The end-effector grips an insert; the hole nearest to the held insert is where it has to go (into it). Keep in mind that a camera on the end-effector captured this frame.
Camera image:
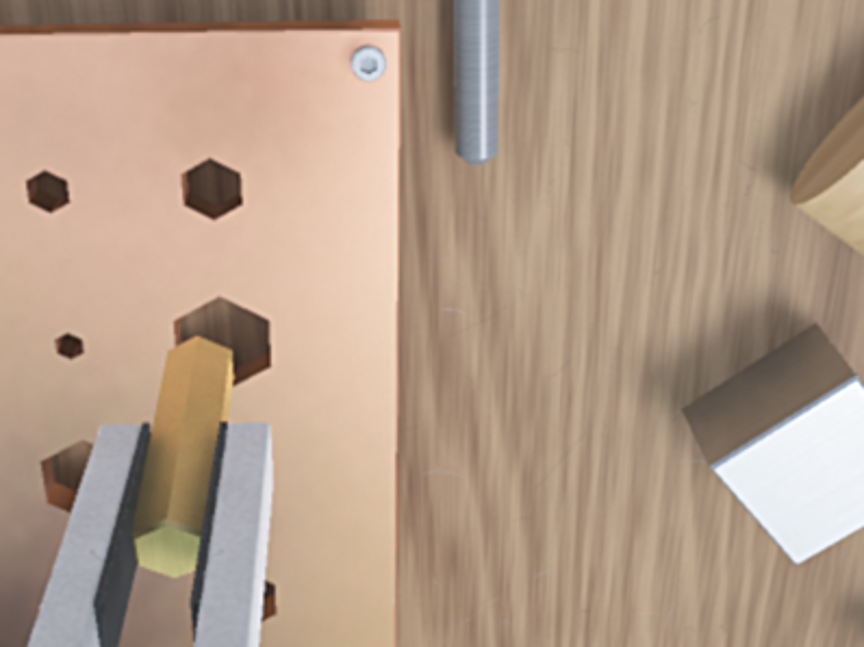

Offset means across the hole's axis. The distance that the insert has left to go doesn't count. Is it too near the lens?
No
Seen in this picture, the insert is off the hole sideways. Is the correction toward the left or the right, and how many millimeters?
Toward the left, 4.6 mm
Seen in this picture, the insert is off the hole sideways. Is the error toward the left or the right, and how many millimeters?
Toward the right, 4.6 mm
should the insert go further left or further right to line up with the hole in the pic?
further left
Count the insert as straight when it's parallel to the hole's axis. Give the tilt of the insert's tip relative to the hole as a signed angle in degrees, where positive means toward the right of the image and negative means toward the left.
-2.1°
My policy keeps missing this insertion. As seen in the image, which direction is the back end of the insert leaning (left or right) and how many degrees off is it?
Right, 2.1 degrees
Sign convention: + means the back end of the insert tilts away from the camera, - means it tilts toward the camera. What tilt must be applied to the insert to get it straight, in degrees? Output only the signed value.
-7.7
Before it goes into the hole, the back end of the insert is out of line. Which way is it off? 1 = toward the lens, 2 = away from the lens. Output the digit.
2
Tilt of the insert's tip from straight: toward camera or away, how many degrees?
Toward, 7.7°
